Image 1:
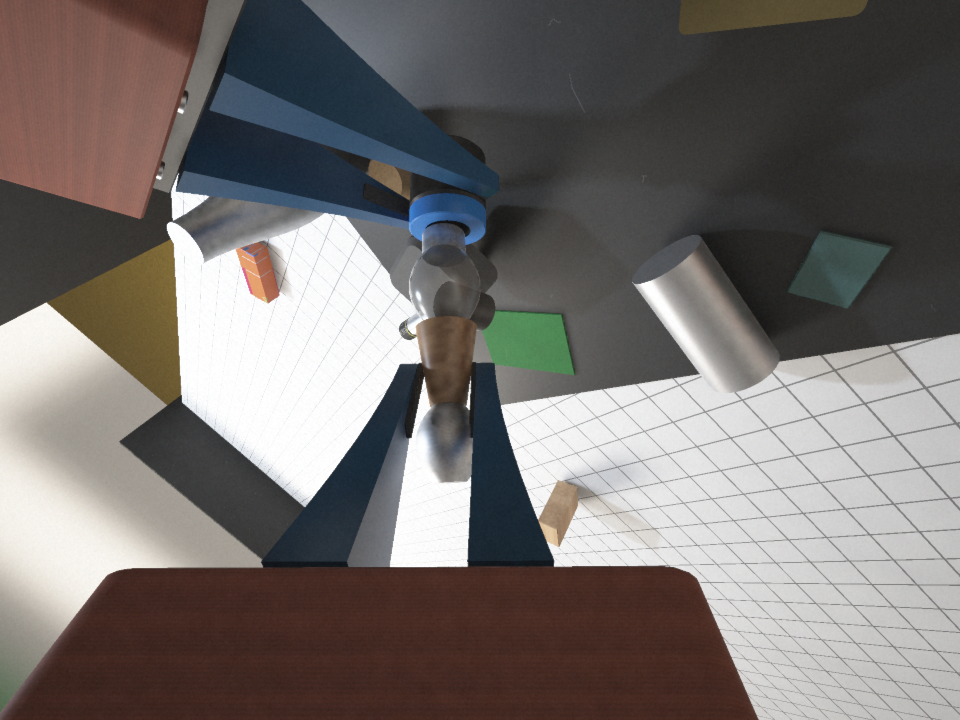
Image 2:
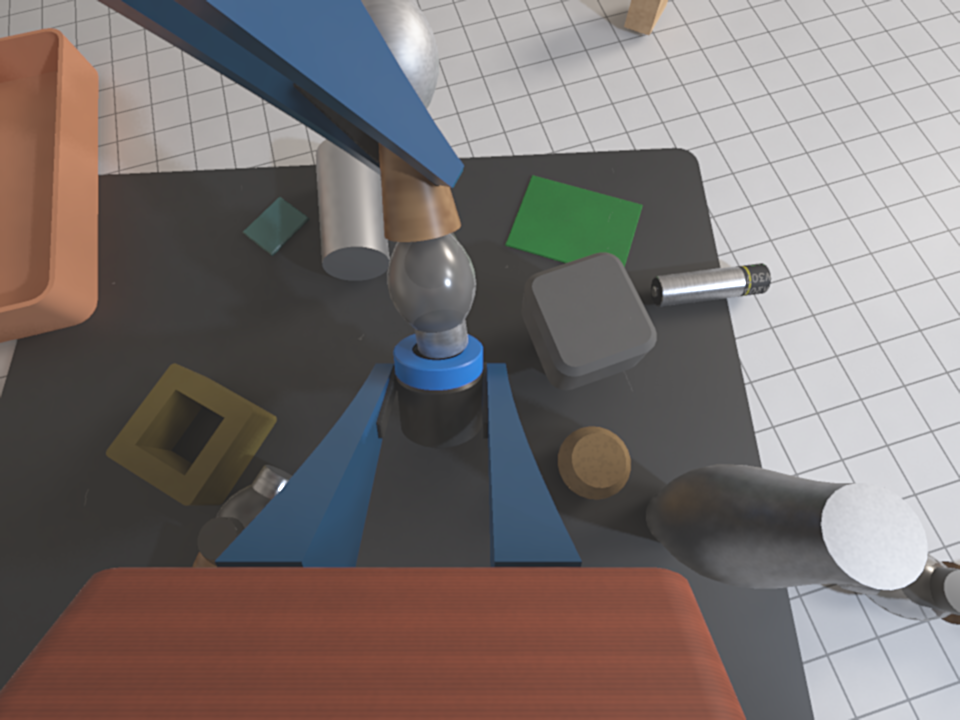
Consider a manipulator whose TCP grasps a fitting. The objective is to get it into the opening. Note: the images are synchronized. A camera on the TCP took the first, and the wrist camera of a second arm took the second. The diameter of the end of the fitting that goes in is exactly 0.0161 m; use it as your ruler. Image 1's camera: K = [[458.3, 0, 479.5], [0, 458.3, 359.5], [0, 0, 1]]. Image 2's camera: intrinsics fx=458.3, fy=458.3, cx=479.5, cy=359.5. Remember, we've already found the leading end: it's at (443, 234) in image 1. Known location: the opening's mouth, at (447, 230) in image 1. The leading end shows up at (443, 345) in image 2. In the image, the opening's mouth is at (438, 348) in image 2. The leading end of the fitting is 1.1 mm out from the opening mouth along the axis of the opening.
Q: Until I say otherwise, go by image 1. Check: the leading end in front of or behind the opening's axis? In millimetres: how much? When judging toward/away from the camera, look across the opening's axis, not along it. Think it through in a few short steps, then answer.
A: Image 1: leading end at (443, 234), opening at (447, 230)
Image 2: leading end at (443, 345), opening at (438, 348)
Let g be the gap along the axis, d the offset away from image 1's camera, and s the offset to the right in image 1
s ≈ -1.6 mm
In image 1 it looks 1.5 mm out along the axis: 0.9 g + 0.44 d = 1.5
In image 2 it looks 1.7 mm across the axis (right is positive): 0.86 d - 0.52 s = 1.7
Solving: g = 1.2 mm, d = 1.0 mm
=> Behind, 1.0 mm

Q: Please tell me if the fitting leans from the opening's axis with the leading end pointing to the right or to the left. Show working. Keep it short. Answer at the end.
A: Leading end at (443, 234)
50 mm back along its center line: (447, 362)
If it were straight, that would be at (442, 366)
The difference has a component of 4.5 px to the right
At about 2.88 px/mm, that's 4.5 / 2.88 = 1.6 mm
Its rear end leans asin(1.6 / 50) = 2° that way, so its leading end points to the left
=> Left

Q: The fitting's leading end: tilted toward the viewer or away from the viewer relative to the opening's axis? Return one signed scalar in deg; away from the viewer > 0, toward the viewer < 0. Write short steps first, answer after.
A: Leading end at (443, 234)
50 mm back along its center line: (447, 362)
If it were straight, that would be at (442, 366)
The difference has a component of 2.9 px toward the viewer
At about 0.48 px/mm, that's 2.9 / 0.48 = 6.0 mm
Its rear end leans asin(6.0 / 50) = 7° that way, so its leading end points away from the viewer
=> 7

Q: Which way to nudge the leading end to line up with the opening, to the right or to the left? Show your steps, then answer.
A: Leading end at (443, 234), opening at (447, 230)
Gap along the axis ≈ 1.1 mm
Pushed straight in, it lands at (443, 232)
Its miss has a component of 4.3 px to the left
Scale that way ≈ 2.68 px/mm
Offset = 4.3 / 2.68 = 1.6 mm
=> Right
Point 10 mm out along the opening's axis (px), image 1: (447, 256)
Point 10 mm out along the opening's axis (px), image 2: (436, 319)
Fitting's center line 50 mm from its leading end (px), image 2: (413, 181)
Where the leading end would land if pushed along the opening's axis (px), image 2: (443, 349)
